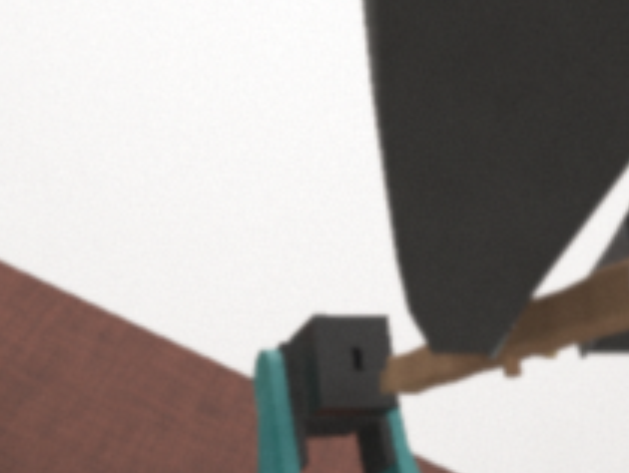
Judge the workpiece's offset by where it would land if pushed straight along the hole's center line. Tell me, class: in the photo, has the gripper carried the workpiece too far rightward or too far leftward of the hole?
It has carried it too far rightward.

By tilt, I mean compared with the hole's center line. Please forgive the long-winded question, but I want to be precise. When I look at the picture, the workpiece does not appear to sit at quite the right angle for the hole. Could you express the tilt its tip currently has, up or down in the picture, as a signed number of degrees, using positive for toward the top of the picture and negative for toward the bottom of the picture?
+5.4°

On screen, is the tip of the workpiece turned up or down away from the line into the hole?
up

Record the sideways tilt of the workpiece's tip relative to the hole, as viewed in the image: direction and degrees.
Left, 4.7°

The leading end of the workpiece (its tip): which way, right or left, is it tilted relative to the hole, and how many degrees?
Left, 4.7°

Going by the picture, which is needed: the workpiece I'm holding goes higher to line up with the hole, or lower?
higher
